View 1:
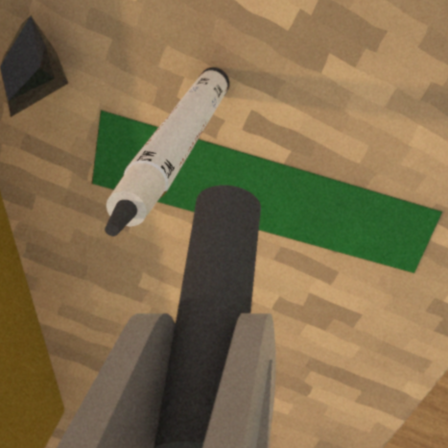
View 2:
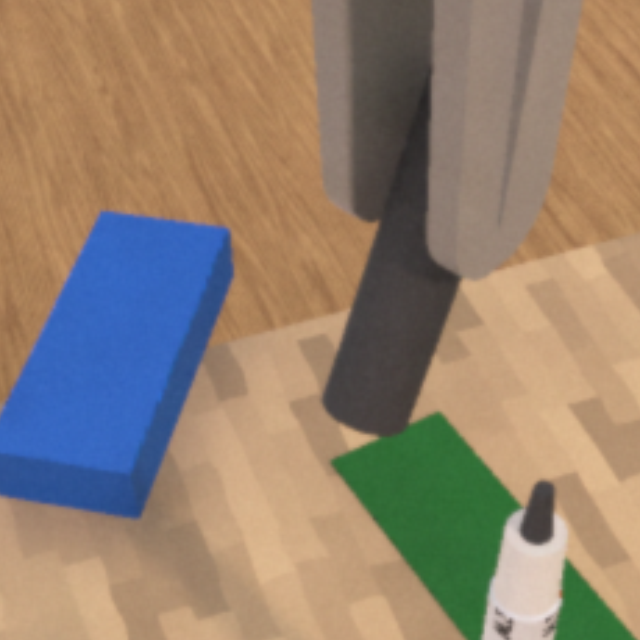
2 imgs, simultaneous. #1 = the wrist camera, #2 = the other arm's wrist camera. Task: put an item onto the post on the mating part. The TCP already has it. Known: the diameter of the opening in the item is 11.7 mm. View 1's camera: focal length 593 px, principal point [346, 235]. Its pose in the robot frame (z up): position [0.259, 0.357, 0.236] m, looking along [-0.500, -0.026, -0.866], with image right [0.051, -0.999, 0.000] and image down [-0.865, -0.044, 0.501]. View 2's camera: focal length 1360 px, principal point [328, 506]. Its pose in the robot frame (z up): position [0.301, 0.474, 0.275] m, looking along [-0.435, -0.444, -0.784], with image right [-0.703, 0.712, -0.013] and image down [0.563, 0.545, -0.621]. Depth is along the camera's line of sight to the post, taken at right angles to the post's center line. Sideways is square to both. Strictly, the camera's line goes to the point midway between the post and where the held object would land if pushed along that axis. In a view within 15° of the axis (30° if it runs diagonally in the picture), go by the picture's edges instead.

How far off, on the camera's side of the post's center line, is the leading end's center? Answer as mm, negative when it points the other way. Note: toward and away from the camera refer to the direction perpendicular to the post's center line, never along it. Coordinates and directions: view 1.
21.6
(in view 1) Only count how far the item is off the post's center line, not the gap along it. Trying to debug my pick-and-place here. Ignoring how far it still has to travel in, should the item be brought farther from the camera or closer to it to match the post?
Farther
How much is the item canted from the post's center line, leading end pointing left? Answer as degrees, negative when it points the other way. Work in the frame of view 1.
14.0
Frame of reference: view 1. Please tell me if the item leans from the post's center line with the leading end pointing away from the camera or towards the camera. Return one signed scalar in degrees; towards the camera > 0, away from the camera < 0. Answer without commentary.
22.8
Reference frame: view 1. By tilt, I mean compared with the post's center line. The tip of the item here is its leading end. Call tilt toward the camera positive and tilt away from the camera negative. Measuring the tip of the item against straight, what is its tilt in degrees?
+22.8°
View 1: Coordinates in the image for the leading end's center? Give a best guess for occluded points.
[228, 204]
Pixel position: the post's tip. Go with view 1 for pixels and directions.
[111, 230]
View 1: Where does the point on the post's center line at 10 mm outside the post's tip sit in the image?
[95, 253]
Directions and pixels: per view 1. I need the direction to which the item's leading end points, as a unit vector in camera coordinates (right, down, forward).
[0.00, -0.83, 0.55]
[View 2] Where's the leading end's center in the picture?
[364, 413]
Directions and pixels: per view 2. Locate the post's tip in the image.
[544, 488]
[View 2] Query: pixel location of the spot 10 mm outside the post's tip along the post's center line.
[552, 443]
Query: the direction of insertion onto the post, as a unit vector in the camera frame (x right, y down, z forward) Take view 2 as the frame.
[0.01, 0.62, 0.78]
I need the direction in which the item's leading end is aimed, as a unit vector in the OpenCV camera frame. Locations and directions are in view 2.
[-0.28, 0.82, 0.50]
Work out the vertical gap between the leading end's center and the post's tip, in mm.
3.0 mm
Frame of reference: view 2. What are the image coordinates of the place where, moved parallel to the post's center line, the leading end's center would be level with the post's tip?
[364, 427]
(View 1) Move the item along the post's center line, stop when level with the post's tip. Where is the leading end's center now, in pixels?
[231, 197]
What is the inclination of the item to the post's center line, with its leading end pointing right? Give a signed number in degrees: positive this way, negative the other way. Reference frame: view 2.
-14.6
